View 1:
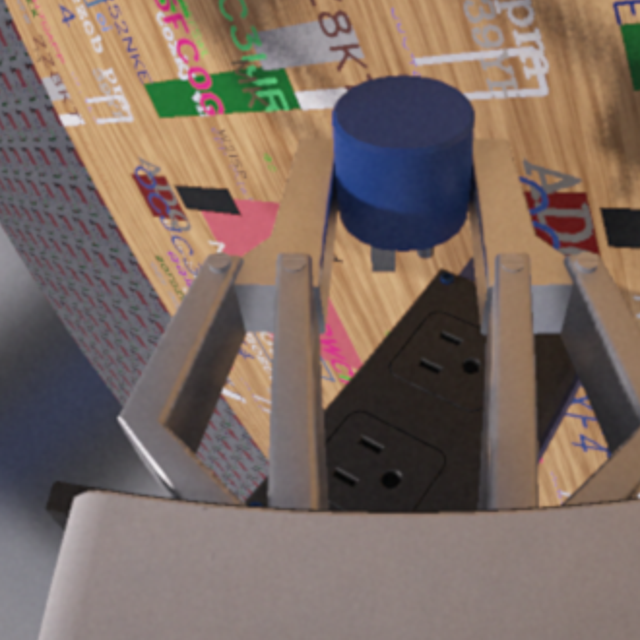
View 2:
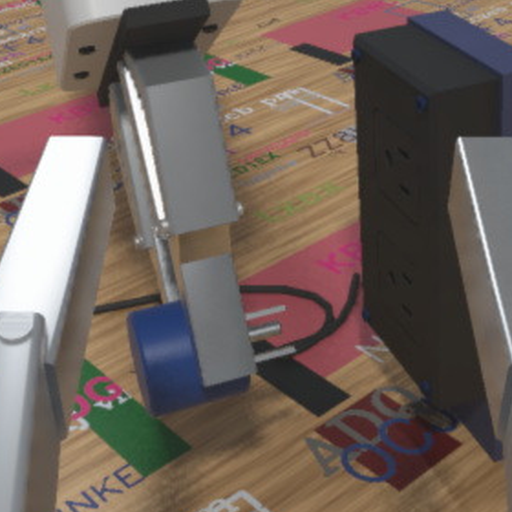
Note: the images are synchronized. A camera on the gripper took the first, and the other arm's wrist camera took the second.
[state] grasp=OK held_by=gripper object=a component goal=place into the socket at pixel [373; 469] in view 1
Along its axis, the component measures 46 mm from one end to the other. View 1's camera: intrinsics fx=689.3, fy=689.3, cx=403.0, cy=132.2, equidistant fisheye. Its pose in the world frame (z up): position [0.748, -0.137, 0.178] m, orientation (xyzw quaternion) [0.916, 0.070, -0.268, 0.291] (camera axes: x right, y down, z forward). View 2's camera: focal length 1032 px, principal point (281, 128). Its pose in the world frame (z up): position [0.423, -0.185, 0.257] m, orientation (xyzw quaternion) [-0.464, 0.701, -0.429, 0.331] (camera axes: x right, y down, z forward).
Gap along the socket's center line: 45.7 mm
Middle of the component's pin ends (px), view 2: (284, 327)
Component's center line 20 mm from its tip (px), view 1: (403, 197)
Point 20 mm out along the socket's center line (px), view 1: (368, 434)
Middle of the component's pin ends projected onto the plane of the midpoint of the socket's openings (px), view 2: (416, 290)
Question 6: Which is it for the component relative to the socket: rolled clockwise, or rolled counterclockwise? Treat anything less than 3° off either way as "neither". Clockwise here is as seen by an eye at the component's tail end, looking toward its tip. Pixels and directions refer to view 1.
Counterclockwise
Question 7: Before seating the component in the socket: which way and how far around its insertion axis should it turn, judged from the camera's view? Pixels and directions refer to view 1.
clockwise 32°
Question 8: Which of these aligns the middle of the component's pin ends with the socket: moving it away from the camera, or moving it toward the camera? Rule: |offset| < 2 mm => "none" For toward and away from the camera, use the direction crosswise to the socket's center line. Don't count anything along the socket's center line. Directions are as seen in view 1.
Toward
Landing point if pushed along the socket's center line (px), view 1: (407, 356)
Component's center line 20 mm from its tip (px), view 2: (222, 343)
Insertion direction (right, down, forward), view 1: [0.03, 0.82, 0.57]
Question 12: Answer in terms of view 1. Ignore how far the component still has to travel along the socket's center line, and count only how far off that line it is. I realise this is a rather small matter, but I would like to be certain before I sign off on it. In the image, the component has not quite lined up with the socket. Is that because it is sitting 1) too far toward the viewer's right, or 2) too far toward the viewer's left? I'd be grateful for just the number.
1
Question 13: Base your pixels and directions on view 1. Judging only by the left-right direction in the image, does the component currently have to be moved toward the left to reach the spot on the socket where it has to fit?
Yes
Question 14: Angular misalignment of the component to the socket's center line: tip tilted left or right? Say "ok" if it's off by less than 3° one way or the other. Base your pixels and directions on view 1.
ok
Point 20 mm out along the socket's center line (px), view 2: (338, 179)
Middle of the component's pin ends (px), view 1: (403, 253)
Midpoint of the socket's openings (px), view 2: (396, 166)
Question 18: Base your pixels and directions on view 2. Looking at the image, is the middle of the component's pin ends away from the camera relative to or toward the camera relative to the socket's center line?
Away
